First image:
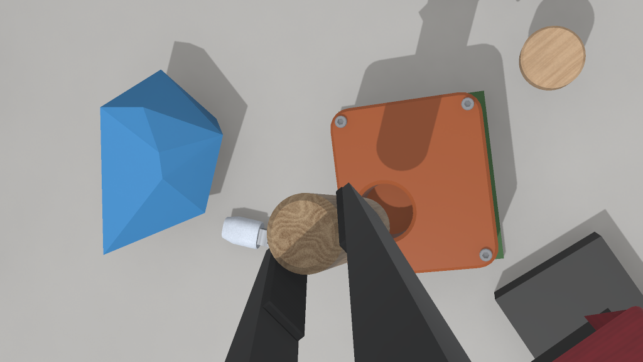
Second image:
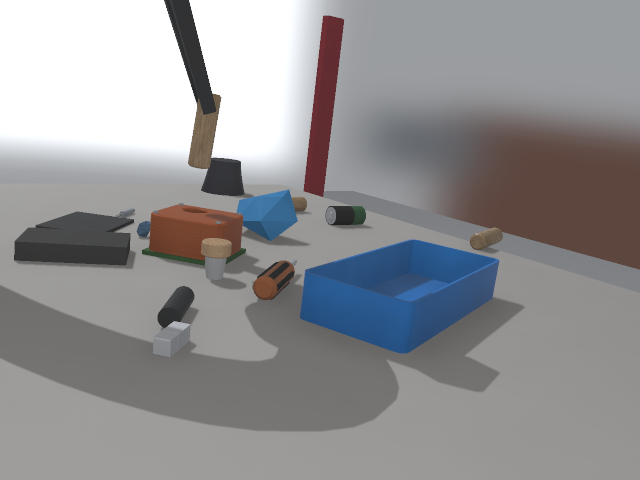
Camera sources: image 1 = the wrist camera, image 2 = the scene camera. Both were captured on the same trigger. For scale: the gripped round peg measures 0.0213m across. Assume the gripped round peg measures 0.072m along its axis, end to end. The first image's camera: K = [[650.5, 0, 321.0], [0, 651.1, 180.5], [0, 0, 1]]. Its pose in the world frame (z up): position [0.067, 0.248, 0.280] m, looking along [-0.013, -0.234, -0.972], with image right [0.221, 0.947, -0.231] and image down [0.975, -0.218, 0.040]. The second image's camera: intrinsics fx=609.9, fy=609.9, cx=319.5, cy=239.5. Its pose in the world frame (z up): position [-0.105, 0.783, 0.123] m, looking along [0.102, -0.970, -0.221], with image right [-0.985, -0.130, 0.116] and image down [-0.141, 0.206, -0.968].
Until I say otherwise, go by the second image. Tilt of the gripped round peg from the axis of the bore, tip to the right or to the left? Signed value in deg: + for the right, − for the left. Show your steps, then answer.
Tip at [198, 167]
50 mm back along its center line: [206, 116]
If it were straight, that would be at [202, 115]
The difference has a component of 4.8 px to the right
At about 1.06 px/mm, that's 4.8 / 1.06 = 4.5 mm
Its tail end leans asin(4.5 / 50) = 5° that way, so its tip points to the left
=> -5
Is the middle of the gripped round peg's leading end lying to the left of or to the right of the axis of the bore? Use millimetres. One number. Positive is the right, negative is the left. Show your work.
Tip at [198, 167], bore at [195, 210]
Gap along the axis ≈ 42.6 mm
Pushed straight in, it lands at [195, 209]
Its miss has a component of 0.3 px to the left
Scale that way ≈ 1.03 px/mm
Offset = 0.3 / 1.03 = 0.3 mm
=> -0.3
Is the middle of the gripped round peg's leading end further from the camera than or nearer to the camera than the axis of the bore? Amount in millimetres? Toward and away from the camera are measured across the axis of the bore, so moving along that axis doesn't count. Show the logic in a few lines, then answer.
Tip at [198, 167], bore at [195, 210]
Gap along the axis ≈ 42.6 mm
Pushed straight in, it lands at [195, 209]
Its miss has a component of 0.6 px further from the camera
Scale that way ≈ 0.19 px/mm
Offset = 0.6 / 0.19 = 3.2 mm
=> Further, 3.2 mm
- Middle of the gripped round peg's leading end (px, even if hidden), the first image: [361, 226]
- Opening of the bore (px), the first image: [384, 212]
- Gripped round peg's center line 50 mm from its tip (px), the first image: [325, 231]
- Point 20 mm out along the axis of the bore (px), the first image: [377, 216]
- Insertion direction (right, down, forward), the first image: [0.23, -0.04, 0.97]
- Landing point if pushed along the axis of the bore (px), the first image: [378, 215]
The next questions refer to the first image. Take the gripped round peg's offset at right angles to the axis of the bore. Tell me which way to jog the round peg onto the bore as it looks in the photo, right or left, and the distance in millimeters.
Right, 2.4 millimeters
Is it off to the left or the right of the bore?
left
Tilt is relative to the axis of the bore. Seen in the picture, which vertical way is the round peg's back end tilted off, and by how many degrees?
Up, 5°
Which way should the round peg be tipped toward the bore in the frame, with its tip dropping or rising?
rising
